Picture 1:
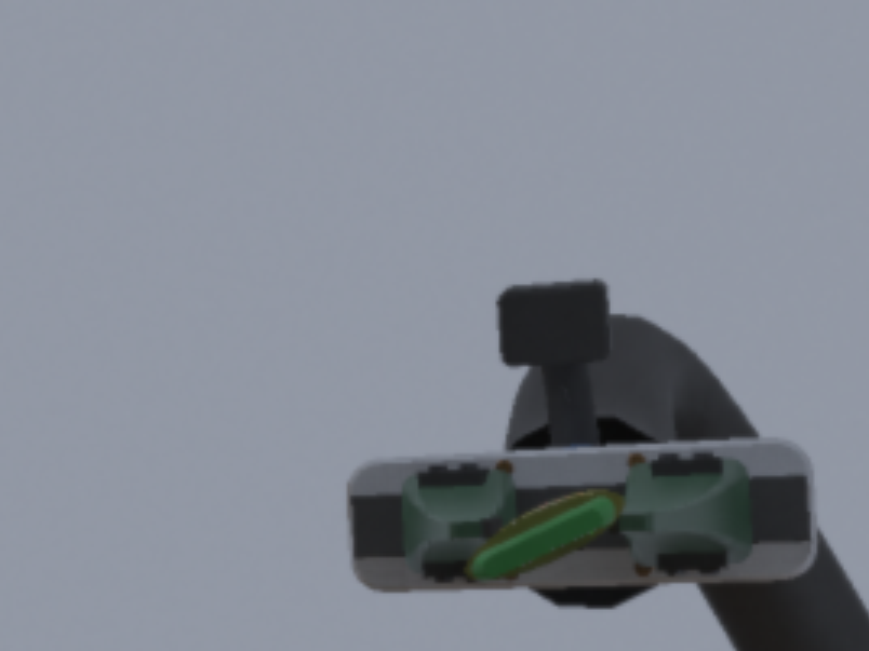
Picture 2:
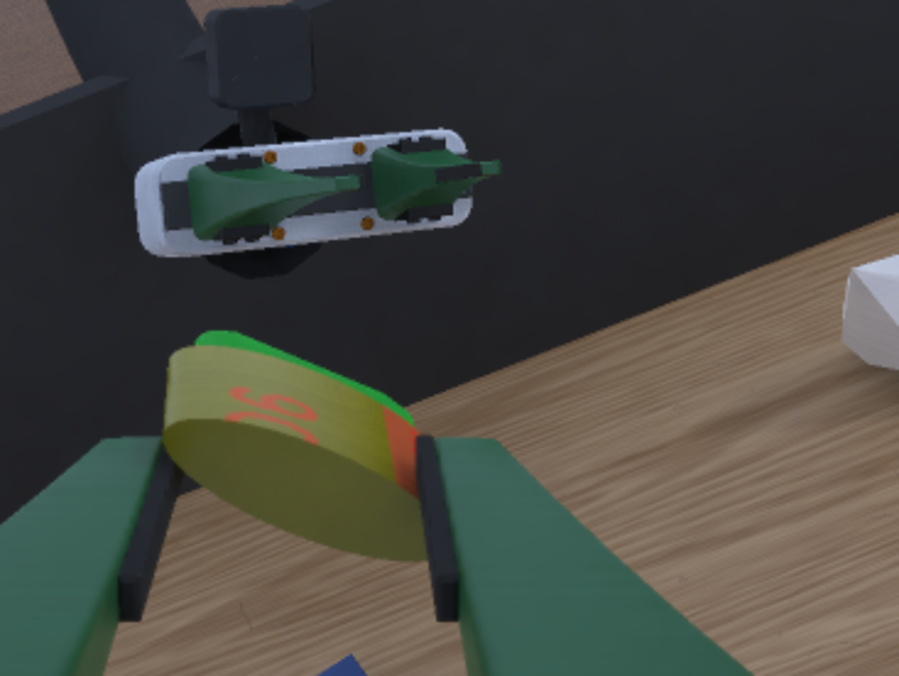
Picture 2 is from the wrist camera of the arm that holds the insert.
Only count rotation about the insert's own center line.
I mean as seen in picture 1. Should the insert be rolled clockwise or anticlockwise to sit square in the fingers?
clockwise
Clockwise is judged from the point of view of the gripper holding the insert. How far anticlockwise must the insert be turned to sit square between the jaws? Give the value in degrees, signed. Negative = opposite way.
+24
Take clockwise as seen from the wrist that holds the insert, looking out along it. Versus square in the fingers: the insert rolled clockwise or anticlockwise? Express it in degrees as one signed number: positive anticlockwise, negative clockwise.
-24
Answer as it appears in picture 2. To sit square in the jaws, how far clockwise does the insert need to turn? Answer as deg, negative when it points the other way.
-24
